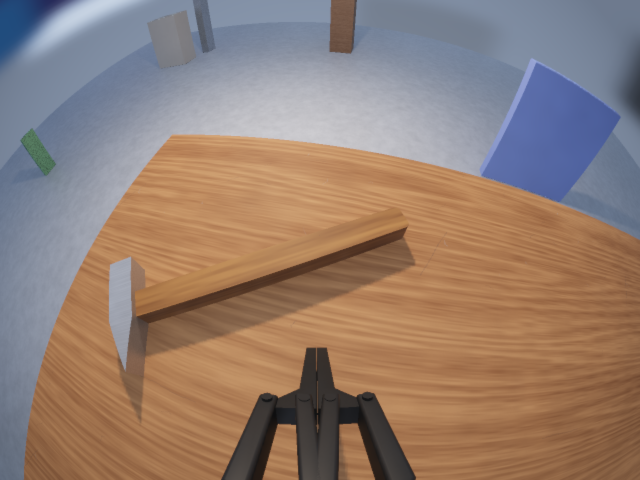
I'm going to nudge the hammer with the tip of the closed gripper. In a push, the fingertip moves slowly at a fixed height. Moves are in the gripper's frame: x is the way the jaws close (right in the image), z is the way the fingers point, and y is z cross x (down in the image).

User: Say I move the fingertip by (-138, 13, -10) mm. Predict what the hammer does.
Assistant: It slides, and turns clockwise by about 30° (seen from above).

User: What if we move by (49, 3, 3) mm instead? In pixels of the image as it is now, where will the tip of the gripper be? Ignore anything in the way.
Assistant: (397, 352)
